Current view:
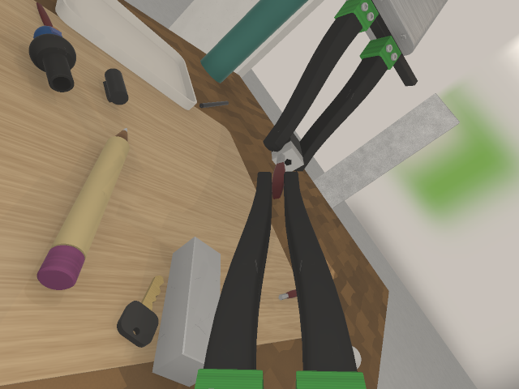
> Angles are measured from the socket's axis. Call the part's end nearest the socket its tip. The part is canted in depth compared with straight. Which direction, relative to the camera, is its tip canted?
Away from the camera
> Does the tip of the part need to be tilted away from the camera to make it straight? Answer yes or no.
no
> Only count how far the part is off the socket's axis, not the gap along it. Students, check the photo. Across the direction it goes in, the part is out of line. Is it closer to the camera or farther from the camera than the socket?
Closer
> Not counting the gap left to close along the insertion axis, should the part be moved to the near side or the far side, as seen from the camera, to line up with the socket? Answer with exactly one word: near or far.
far
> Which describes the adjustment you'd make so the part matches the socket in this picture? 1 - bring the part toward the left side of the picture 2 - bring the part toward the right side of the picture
2
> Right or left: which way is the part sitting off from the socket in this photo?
left
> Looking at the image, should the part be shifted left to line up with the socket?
No
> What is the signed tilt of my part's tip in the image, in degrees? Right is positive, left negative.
4.3°
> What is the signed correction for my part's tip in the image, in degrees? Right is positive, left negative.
-4.3°
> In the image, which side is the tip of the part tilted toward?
Right
